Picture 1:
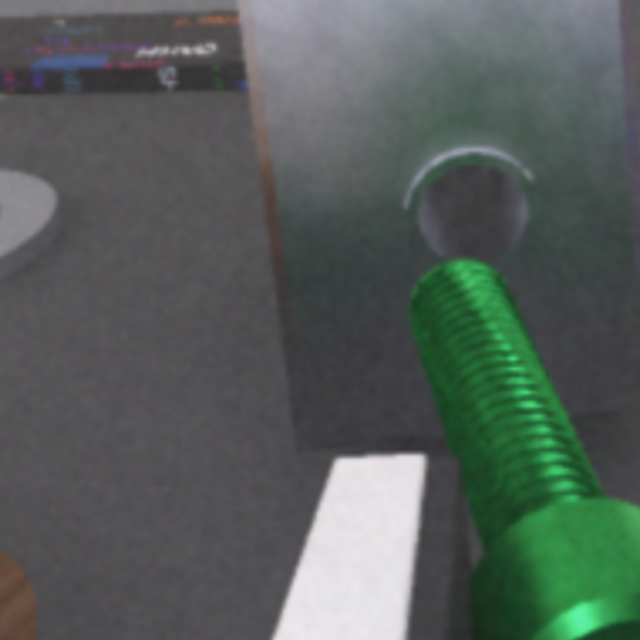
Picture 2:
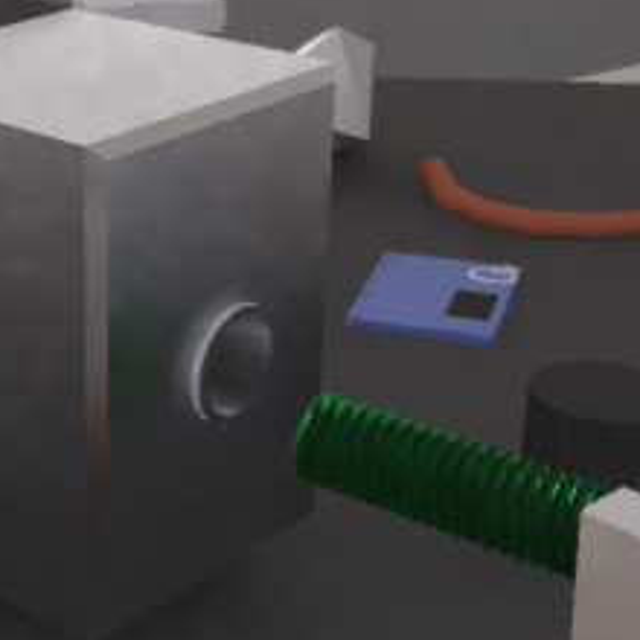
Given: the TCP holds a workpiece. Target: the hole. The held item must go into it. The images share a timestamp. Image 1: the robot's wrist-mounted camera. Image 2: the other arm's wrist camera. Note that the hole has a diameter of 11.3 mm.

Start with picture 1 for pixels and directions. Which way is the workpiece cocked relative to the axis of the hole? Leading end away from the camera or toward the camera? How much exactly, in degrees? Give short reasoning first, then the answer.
Leading end at (458, 303)
30 mm back along its center line: (543, 522)
If it were straight, that would be at (488, 514)
The difference has a component of 20.9 px away from the camera
At about 11.74 px/mm, that's 20.9 / 11.74 = 1.8 mm
Its back end leans asin(1.8 / 30) = 3° that way, so its leading end points toward the camera
Answer: 3° toward

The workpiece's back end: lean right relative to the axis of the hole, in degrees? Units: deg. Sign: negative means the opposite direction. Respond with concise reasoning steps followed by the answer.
Leading end at (458, 303)
30 mm back along its center line: (543, 522)
If it were straight, that would be at (488, 514)
The difference has a component of 53.8 px right
At about 13.7 px/mm, that's 53.8 / 13.7 = 3.9 mm
Its back end leans asin(3.9 / 30) = 7° that way, so its leading end points left
Answer: 7

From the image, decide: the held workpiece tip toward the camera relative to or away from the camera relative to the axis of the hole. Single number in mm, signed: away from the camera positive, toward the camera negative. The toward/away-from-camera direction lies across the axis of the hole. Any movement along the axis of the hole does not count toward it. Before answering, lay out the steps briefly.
Picture 1: leading end at (458, 303), hole at (473, 214)
Picture 2: leading end at (314, 434), hole at (240, 366)
Let g be the gap along the axis, d the offset away from picture 1's camera, and s the offset to the right in picture 1
s ≈ -2.9 mm
In picture 1 it looks 7.8 mm out along the axis: 0.44 g + 0.9 d + 0.02 s = 7.8
In picture 2 it looks 9.6 mm out along the axis: 0.83 g + 0.32 d + 0.46 s = 9.6
Solving: g = 12.1 mm, d = 2.8 mm
Answer: 2.8

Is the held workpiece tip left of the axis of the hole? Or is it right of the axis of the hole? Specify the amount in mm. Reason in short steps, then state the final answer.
Leading end at (458, 303), hole at (473, 214)
Gap along the axis ≈ 12.0 mm
Pushed straight in, it lands at (449, 244)
Its miss has a component of 28.2 px left
Scale that way ≈ 9.65 px/mm
Offset = 28.2 / 9.65 = 2.9 mm
Answer: 2.9 mm left

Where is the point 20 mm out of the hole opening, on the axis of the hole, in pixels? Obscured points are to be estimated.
(492, 315)

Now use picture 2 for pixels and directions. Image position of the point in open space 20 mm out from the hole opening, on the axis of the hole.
(396, 424)

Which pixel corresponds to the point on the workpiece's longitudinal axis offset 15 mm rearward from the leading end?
(449, 483)

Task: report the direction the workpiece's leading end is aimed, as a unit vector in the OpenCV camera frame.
[-0.78, -0.27, 0.57]

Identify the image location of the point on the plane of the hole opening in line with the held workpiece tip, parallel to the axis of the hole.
(223, 399)

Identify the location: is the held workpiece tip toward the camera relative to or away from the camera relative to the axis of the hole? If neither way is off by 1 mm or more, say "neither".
neither

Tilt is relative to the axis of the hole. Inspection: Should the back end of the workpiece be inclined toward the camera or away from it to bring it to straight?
The back end should be inclined 8° toward the camera.

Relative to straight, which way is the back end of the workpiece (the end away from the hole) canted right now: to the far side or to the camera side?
Far side
